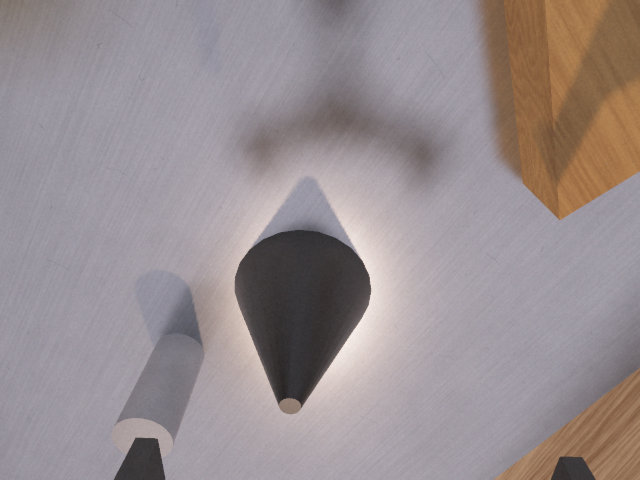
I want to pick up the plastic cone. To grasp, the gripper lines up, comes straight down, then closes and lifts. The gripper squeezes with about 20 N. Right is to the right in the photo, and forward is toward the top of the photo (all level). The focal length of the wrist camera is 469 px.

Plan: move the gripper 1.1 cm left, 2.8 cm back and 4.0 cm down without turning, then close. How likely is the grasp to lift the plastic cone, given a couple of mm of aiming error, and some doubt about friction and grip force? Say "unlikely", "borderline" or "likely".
borderline

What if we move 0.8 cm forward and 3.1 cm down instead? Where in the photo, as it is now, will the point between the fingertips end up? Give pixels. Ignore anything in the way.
(352, 361)

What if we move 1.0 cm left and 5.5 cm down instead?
(321, 332)
